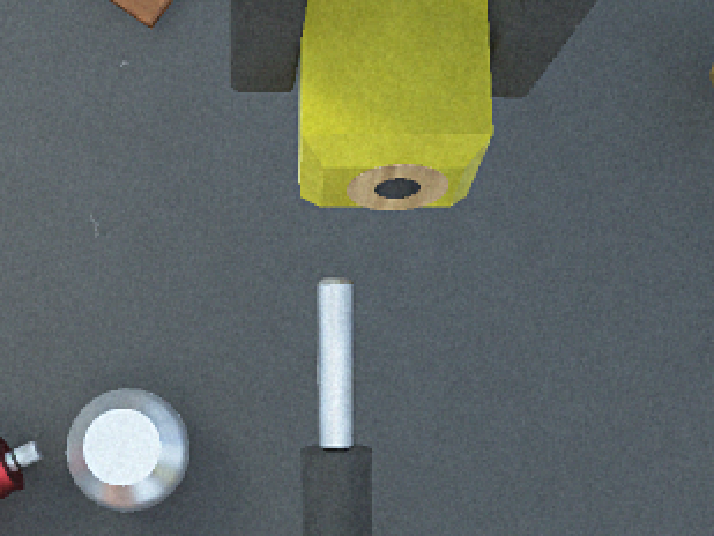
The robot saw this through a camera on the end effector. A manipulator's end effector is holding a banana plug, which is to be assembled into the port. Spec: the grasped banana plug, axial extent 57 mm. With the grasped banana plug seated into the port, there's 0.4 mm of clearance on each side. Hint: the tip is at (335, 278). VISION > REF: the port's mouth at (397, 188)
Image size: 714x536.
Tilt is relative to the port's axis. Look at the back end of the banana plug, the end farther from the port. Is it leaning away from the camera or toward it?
Away
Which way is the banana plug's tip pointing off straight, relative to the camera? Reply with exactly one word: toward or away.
toward
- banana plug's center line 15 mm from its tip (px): (336, 421)
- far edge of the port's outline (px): (396, 198)
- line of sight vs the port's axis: 64°
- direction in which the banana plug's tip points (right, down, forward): [-0.02, -0.98, -0.18]
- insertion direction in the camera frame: [0.00, -0.98, 0.18]
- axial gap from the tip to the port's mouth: 10 mm
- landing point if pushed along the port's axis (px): (334, 190)
